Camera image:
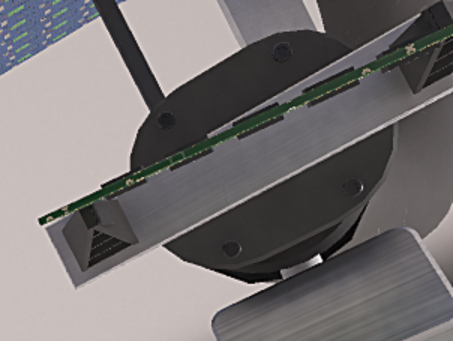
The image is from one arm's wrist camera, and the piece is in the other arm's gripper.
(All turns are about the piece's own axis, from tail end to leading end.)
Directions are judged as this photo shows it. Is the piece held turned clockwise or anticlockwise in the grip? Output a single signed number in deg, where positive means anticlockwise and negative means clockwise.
-5
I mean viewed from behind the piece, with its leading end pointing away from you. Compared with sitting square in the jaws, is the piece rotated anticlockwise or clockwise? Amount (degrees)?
5° anticlockwise
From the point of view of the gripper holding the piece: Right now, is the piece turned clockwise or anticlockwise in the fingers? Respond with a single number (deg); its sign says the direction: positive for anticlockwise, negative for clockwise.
5
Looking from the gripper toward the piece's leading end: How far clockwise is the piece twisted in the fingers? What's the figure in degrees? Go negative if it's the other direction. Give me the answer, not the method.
-5
